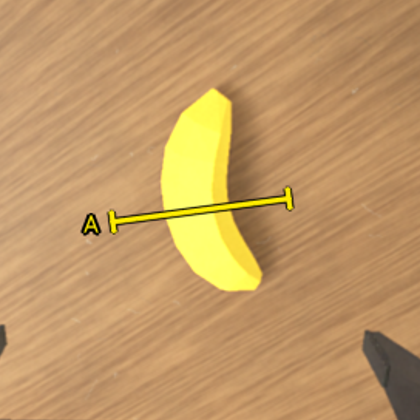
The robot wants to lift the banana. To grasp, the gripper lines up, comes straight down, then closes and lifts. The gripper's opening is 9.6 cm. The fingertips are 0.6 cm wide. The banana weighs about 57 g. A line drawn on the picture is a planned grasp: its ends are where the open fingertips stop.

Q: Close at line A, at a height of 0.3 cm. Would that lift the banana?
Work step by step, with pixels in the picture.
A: Open fingertips: (112, 221) and (288, 198)
Way in: clear.
The fingers overlap it by 2.5 cm from their tips.
Width at the pads: 3.3 cm
Once gripped, the pads press on it about 10° from head-on.
Weight: about 57 g
Center of mass: (206, 206), 0.6 cm horizontally from the middle of where it's gripped
The pads can hold that.
Answer: Yes
